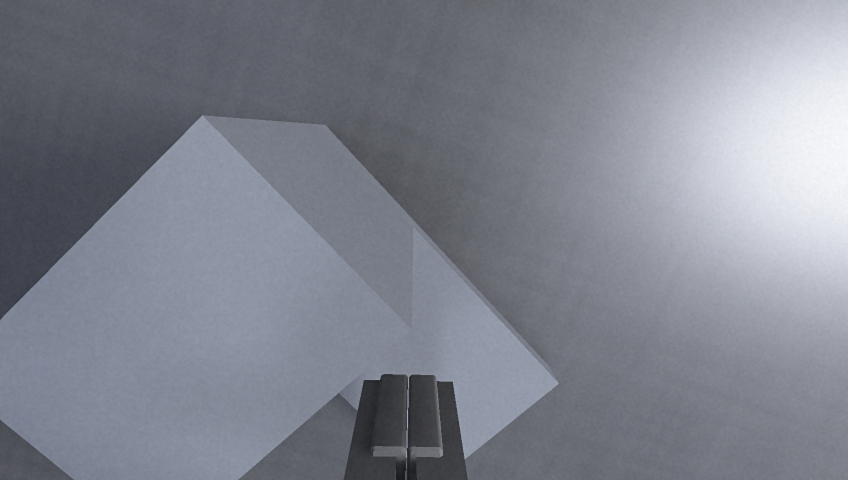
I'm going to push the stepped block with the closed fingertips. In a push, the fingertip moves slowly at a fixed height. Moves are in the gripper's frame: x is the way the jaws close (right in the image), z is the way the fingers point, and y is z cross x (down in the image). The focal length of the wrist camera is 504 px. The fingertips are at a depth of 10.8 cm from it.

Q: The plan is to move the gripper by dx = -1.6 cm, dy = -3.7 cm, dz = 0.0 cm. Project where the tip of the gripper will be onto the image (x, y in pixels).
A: [328, 256]

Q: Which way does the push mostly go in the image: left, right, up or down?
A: up

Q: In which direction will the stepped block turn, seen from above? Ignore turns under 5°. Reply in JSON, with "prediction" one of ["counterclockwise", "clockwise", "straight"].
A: {"prediction": "counterclockwise"}
